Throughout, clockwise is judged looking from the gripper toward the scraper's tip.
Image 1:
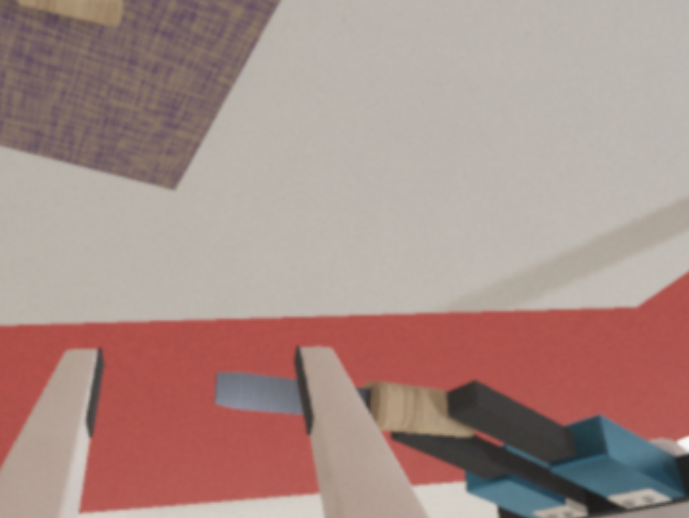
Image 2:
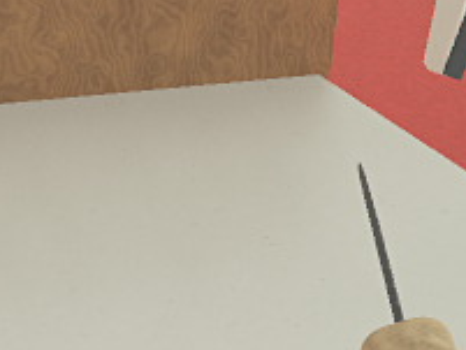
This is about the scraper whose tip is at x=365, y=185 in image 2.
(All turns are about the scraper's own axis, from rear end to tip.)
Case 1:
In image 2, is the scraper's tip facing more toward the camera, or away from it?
Away

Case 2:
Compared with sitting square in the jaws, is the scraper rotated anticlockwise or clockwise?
Anticlockwise

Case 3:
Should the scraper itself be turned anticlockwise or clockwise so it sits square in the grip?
Clockwise
